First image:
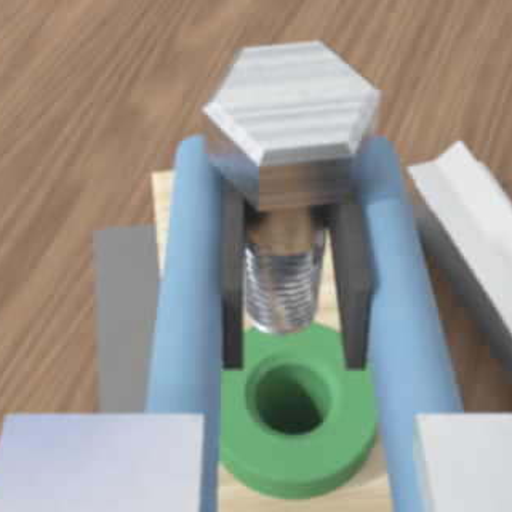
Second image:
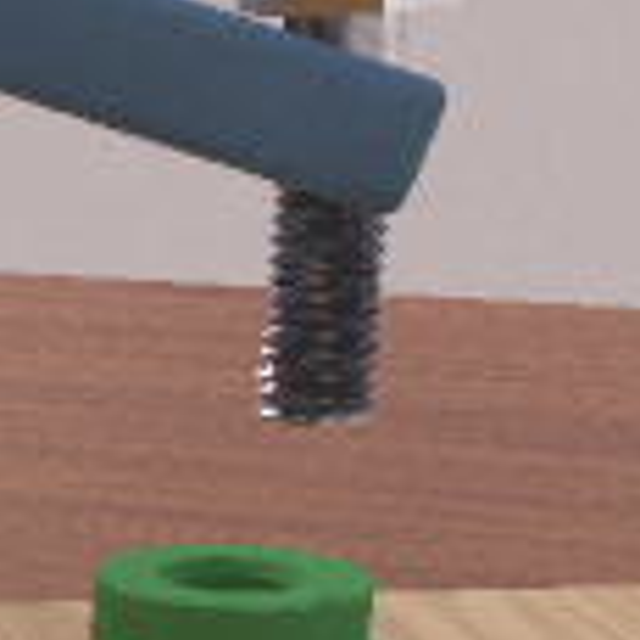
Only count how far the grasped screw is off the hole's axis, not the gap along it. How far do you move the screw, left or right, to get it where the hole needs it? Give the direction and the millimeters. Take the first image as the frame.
3 mm right
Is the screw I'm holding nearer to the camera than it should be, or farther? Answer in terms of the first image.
It's farther than it should be.
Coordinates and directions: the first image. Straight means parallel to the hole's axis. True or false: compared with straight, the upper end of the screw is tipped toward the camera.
True
